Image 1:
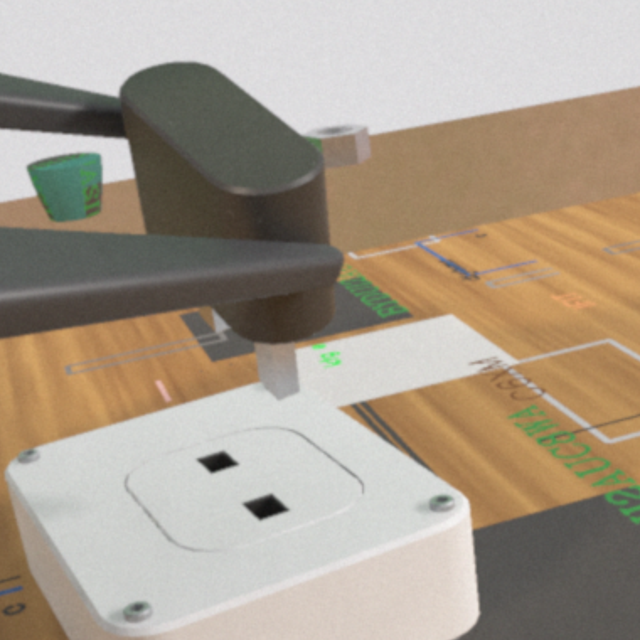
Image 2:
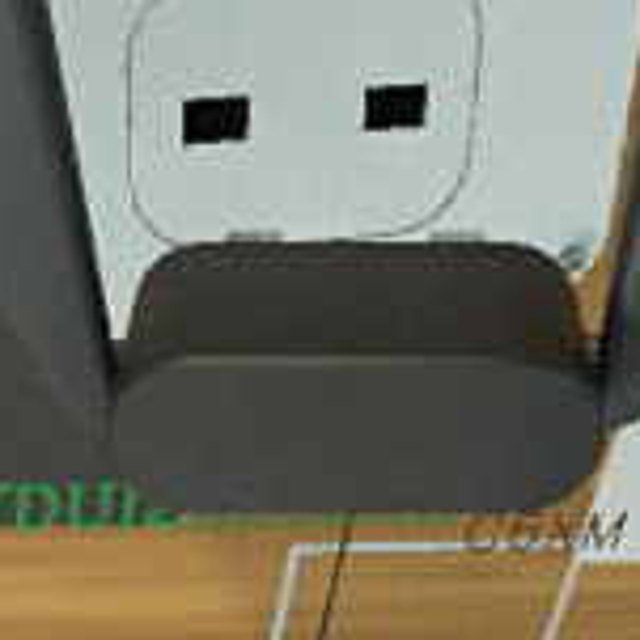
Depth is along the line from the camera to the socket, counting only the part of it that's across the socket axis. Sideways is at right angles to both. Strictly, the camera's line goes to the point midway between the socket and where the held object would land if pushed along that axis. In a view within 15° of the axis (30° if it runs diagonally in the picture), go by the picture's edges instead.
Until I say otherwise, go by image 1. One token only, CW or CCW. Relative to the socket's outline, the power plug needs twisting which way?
CW
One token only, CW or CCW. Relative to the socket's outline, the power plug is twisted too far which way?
CCW
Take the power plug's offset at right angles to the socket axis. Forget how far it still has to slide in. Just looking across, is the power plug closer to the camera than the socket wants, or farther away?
farther away
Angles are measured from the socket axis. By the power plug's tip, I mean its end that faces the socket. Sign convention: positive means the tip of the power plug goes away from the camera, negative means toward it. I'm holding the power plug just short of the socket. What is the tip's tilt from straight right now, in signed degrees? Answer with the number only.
17
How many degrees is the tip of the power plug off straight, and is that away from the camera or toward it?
17°, away from the camera
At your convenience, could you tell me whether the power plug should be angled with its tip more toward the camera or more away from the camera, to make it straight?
Toward
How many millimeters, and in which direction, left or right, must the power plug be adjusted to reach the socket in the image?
4.9 mm, left
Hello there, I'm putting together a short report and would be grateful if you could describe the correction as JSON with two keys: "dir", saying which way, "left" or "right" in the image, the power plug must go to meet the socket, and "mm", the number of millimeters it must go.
{"dir": "left", "mm": 4.9}
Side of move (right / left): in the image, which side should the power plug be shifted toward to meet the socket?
Left
